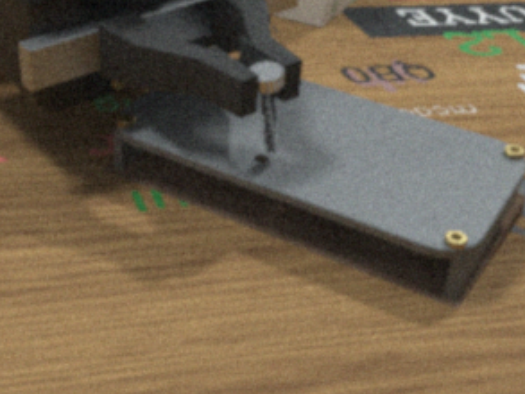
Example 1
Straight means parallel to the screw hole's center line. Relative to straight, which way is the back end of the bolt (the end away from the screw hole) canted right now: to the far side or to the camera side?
Camera side
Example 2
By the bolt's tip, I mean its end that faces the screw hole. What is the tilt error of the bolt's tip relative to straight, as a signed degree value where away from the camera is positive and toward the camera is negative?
+5.8°
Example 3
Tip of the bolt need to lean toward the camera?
Yes
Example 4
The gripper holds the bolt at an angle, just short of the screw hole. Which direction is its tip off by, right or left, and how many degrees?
Right, 6.6 degrees
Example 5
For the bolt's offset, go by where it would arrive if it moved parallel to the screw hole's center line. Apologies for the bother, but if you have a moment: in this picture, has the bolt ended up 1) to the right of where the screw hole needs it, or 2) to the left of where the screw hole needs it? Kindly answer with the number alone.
1
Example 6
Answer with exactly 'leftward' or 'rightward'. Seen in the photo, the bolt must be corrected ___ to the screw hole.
leftward
